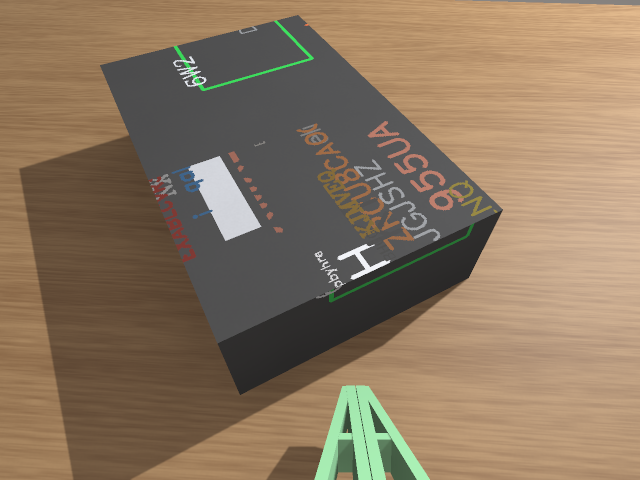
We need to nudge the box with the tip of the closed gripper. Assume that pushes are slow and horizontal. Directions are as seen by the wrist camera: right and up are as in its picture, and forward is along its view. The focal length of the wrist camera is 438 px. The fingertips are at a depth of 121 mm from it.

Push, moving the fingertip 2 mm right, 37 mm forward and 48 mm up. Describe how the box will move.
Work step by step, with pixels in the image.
The push goes from (355, 398) to (352, 226).
In the image, it goes mostly up.
The center of mass is at (275, 166). Projected to the push's height, it's at (276, 176).
The push's line passes right of the center of mass.
Pushing up, right of the center of mass, turns it counterclockwise.
Answer: It slides, and turns counterclockwise by about 10° (seen from above).
